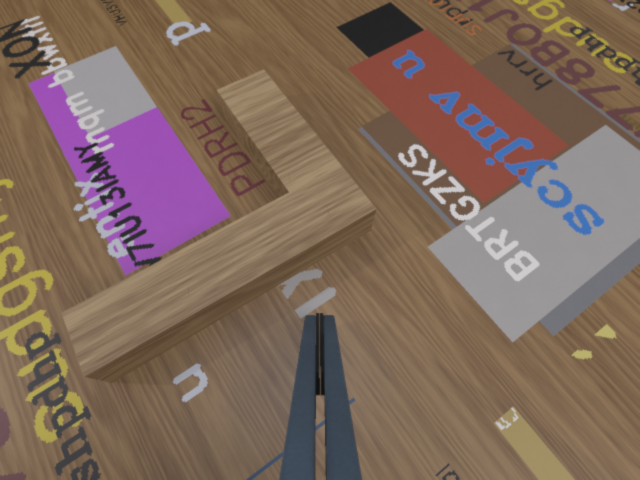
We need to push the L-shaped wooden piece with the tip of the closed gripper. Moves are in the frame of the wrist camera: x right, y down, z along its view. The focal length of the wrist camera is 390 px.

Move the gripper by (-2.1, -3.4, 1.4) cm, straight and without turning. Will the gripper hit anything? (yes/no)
yes
